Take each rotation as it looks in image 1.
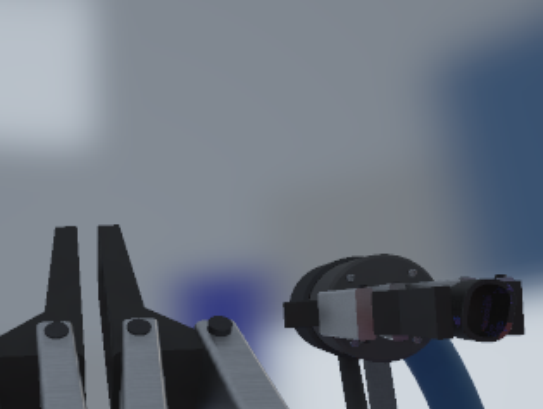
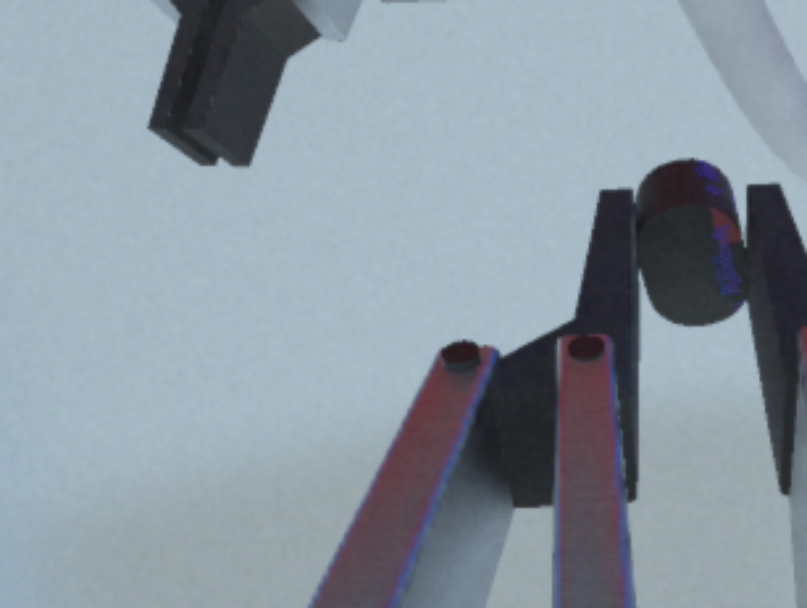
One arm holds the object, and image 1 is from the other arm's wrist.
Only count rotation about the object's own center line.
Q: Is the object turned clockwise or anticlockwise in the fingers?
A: clockwise

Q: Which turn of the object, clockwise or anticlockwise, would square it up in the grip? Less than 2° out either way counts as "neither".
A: anticlockwise
